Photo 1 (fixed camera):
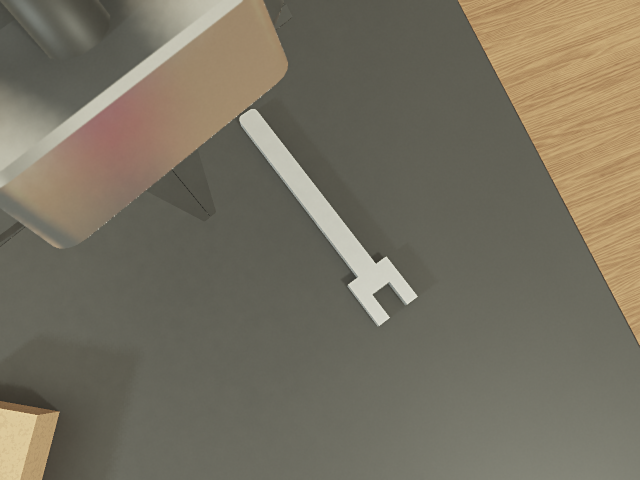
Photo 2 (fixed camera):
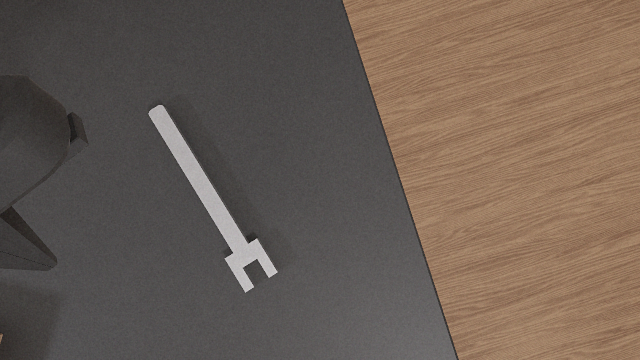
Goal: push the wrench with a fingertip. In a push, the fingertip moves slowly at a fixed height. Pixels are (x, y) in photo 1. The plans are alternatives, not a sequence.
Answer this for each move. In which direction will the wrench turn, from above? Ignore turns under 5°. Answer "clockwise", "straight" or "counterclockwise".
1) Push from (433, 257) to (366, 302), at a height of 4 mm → clockwise
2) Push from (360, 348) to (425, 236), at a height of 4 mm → counterclockwise
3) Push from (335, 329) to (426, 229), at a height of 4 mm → counterclockwise
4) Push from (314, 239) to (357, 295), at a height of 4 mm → straight
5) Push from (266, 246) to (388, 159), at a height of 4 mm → clockwise
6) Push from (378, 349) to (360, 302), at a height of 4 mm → straight
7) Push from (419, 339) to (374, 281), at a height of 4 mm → straight
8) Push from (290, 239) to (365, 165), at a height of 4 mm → clockwise
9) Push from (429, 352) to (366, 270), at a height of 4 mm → straight
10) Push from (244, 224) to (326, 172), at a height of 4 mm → clockwise
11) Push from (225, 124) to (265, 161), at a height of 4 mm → straight
